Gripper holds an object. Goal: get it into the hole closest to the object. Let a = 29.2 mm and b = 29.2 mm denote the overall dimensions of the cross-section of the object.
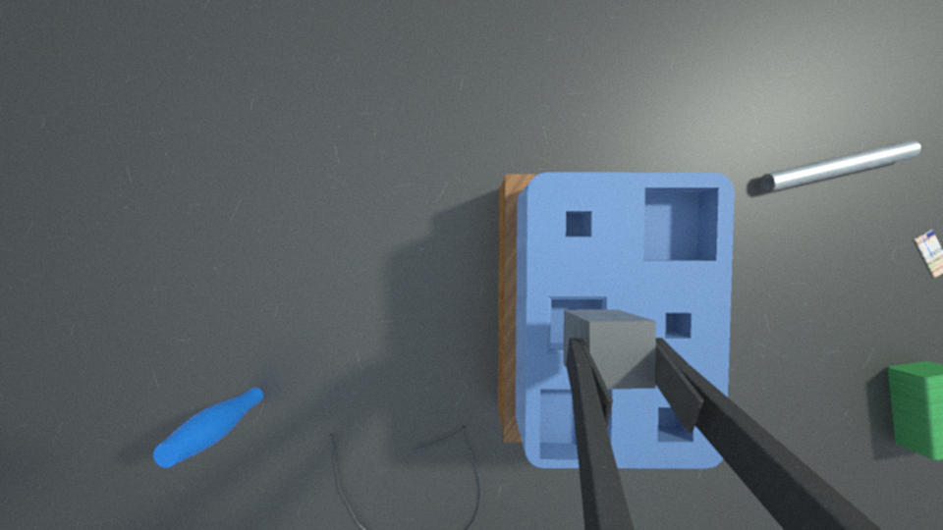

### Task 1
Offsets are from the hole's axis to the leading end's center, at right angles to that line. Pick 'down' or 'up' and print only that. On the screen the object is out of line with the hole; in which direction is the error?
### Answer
down
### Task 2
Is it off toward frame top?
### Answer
No
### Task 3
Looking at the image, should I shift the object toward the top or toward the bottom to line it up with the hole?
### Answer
Shift it toward the top of the image.
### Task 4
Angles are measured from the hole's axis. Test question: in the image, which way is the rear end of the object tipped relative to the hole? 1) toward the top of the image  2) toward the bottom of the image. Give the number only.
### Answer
1
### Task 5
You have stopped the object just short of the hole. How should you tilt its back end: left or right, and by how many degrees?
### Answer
Left, 3°
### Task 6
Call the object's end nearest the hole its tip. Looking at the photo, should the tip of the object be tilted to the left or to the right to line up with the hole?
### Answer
To the right.
